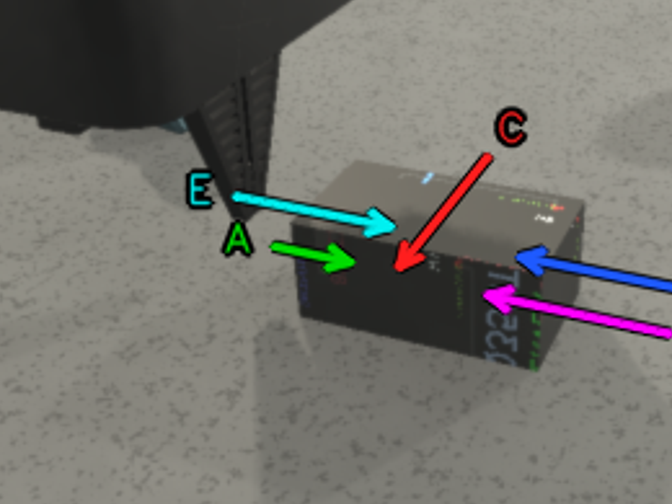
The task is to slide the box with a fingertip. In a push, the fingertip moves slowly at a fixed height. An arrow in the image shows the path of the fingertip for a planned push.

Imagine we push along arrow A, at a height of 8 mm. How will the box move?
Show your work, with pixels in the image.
The push goes from (274, 246) to (350, 262).
In the image, it goes mostly right.
The center of mass is at (440, 259). Projected to the push's height, it's at (441, 281).
The push's line passes through the center of mass.
Pushing right, through the center of mass, slides it with almost no turn.
Answer: It slides along with almost no turn.
